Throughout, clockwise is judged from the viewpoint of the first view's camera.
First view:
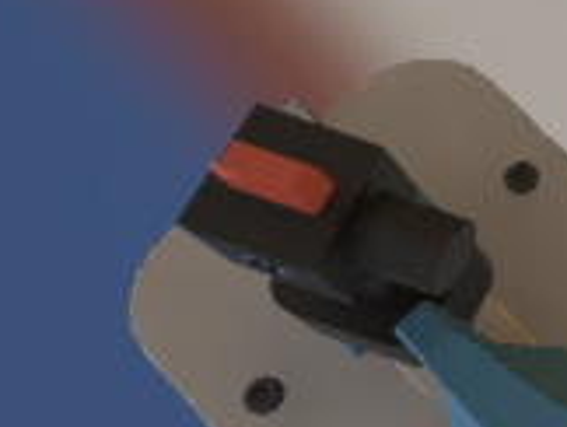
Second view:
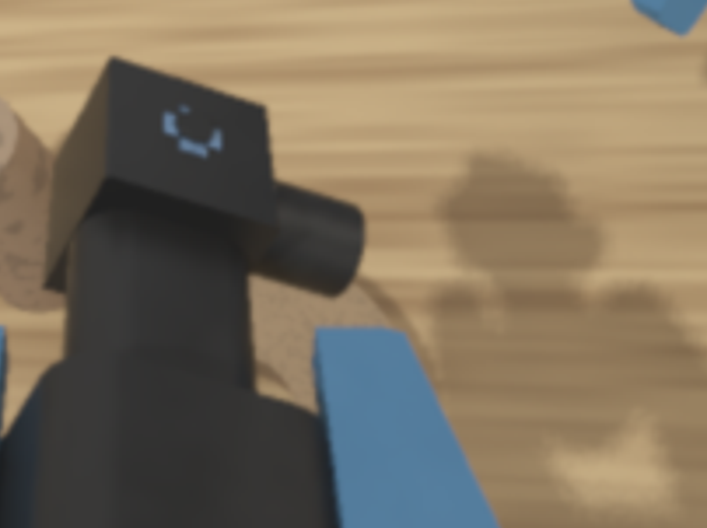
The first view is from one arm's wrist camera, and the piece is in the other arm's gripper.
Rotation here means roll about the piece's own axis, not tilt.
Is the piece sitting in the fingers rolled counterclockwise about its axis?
yes
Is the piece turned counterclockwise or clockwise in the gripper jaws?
counterclockwise
